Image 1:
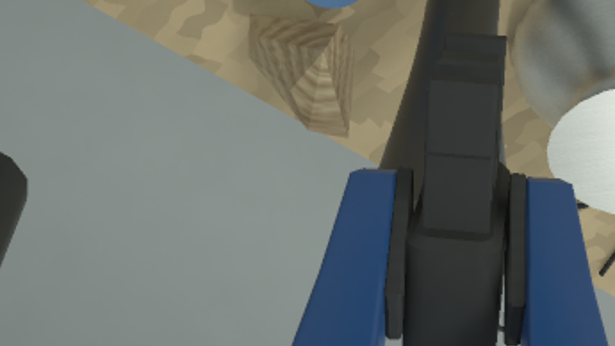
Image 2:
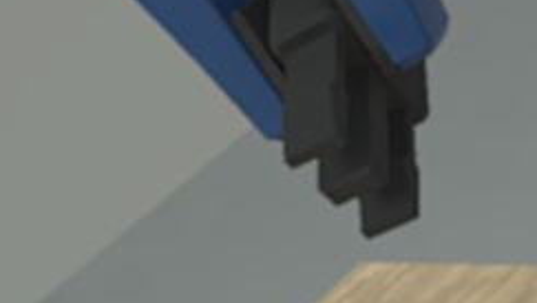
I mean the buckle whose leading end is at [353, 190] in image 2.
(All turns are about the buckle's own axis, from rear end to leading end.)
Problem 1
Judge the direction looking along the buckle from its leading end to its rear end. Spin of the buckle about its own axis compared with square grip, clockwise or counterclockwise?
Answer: clockwise
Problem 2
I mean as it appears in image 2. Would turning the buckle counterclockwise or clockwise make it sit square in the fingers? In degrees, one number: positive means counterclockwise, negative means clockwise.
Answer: 4
